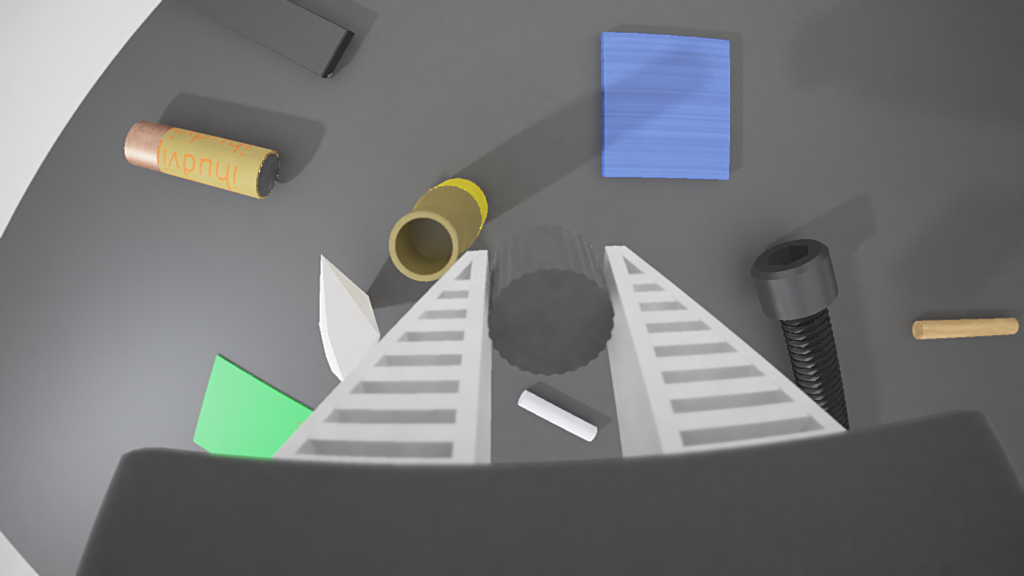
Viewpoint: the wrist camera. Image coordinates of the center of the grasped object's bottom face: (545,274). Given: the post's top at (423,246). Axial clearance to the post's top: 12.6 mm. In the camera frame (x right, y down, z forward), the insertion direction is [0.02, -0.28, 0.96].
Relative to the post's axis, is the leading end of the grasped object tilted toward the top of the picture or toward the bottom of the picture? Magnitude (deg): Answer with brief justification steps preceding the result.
Leading end at (545,274)
10 mm back along its center line: (548,299)
If it were straight, that would be at (547,288)
The difference has a component of 11.6 px toward the bottom of the picture
At about 5.05 px/mm, that's 11.6 / 5.05 = 2.3 mm
Its rear end leans asin(2.3 / 10) = 13° that way, so its leading end points toward the top of the picture
Answer: up, 13°
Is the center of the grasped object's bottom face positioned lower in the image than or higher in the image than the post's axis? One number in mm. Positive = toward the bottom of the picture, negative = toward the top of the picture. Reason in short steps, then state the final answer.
Leading end at (545,274), post at (423,246)
Gap along the axis ≈ 12.6 mm
Pushed straight on, it lands at (543,260)
Its miss has a component of 14.1 px toward the bottom of the picture
Scale that way ≈ 4.26 px/mm
Offset = 14.1 / 4.26 = 3.3 mm
Answer: +3.3
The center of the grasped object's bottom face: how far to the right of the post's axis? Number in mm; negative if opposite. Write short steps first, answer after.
Leading end at (545,274), post at (423,246)
Gap along the axis ≈ 12.6 mm
Pushed straight on, it lands at (543,260)
Its miss has a component of 119.8 px right
Scale that way ≈ 4.35 px/mm
Offset = 119.8 / 4.35 = 27.5 mm
Answer: +27.5
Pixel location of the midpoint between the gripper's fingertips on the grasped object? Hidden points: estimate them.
(546,277)
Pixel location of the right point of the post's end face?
(459,246)
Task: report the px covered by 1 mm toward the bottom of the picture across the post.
4.2
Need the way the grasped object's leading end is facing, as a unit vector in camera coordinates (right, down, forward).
[0.00, -0.49, 0.87]
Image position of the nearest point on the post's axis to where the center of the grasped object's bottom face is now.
(412,258)
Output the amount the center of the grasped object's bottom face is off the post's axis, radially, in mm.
27.7 mm
